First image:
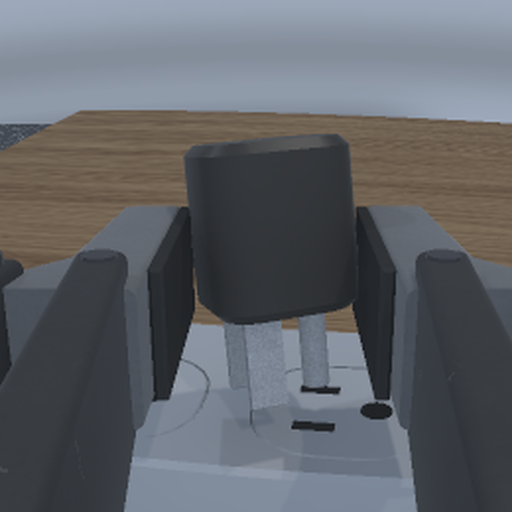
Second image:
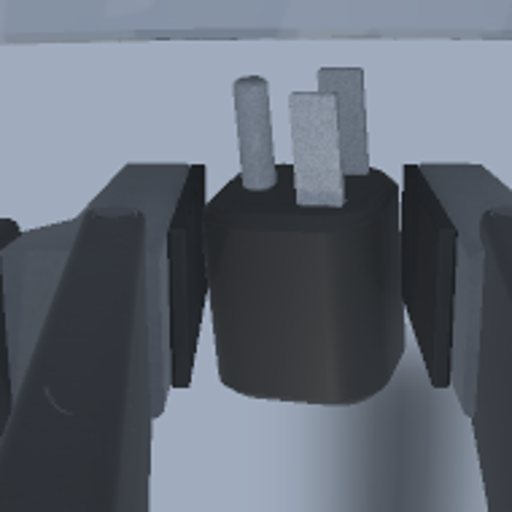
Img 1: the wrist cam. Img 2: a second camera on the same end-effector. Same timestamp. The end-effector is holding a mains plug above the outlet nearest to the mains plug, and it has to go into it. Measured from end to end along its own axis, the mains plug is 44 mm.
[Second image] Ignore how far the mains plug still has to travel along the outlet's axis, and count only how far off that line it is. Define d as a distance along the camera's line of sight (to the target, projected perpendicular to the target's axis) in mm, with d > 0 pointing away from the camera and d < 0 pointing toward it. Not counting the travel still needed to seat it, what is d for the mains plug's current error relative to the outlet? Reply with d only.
-3
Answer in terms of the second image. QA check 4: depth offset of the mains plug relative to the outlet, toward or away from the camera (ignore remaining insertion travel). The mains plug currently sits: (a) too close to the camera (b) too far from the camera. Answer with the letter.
a
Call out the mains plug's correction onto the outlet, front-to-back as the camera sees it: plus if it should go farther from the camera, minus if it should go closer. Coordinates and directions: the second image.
+3 mm
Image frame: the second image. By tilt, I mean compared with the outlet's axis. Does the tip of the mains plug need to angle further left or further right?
Further right
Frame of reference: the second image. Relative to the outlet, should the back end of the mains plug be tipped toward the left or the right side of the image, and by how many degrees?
Toward the left side, 4.6 degrees
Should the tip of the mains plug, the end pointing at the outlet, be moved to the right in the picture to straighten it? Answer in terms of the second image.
Yes
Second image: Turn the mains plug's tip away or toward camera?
away
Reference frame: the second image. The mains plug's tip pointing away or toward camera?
toward
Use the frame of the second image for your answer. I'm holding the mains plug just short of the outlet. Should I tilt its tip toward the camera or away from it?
Away from the camera.
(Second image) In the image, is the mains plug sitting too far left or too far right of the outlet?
Right
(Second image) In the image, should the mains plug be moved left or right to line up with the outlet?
Left
